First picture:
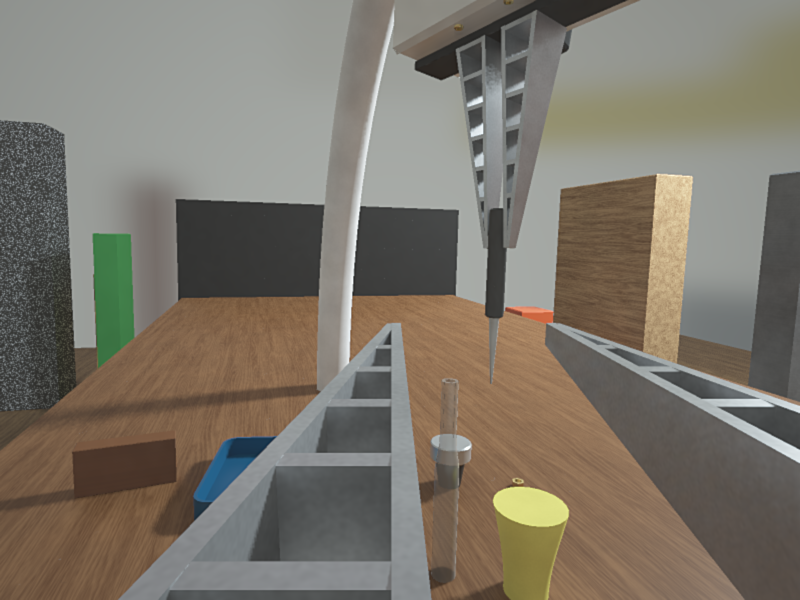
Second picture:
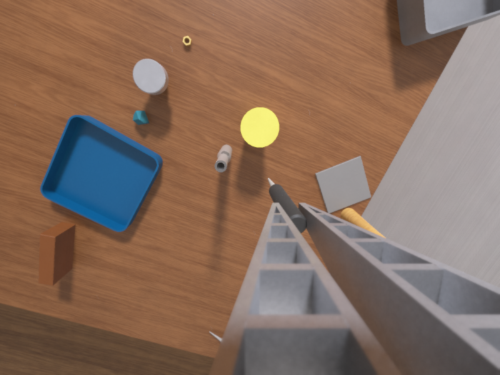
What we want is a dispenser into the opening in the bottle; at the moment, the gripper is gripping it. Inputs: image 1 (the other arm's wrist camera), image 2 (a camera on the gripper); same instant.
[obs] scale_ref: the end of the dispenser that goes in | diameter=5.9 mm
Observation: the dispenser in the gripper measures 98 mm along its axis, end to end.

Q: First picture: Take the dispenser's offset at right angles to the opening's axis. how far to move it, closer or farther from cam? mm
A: farther, 35.8 mm
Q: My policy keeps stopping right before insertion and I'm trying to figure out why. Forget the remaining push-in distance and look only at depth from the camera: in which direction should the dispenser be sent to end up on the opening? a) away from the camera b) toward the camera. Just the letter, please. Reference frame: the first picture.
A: a
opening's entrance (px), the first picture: [450, 380]
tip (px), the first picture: [490, 383]
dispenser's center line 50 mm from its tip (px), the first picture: [495, 296]
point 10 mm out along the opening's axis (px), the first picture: [450, 365]
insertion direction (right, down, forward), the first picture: [-0.02, 0.99, 0.11]
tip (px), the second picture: [268, 178]
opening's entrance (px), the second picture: [220, 166]
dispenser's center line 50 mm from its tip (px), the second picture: [278, 195]
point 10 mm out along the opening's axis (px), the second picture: [219, 168]
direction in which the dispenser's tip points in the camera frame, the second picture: [-0.06, -0.26, 0.96]
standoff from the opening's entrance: 10.4 mm
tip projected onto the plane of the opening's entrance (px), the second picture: [266, 176]
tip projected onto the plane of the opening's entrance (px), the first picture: [490, 401]
